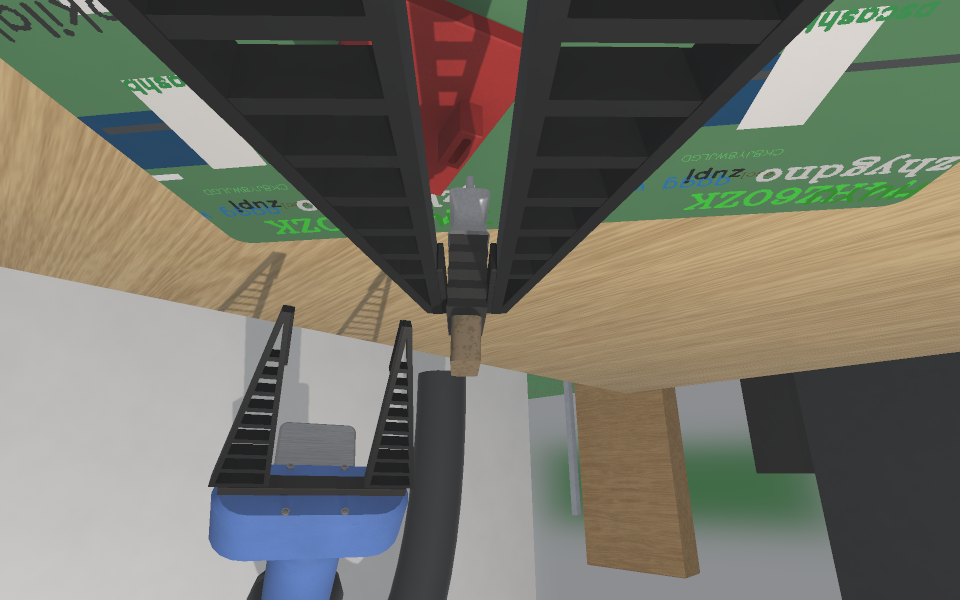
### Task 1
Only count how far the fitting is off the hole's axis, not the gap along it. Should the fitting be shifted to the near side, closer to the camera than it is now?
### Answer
No

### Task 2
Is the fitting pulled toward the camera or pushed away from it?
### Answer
pulled

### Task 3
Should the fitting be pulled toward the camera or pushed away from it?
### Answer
pushed

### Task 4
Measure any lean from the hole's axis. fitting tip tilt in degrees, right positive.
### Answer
2

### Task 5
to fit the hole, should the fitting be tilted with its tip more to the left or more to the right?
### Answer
left

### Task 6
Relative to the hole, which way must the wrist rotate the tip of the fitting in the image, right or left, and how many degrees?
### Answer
Left, 2 degrees

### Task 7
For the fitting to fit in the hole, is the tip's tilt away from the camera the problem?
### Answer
No

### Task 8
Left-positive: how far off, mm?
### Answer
-3 mm

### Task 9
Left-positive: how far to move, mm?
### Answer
3 mm

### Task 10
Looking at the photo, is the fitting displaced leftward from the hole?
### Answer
No

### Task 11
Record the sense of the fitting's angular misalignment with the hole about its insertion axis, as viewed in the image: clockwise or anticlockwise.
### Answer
anticlockwise
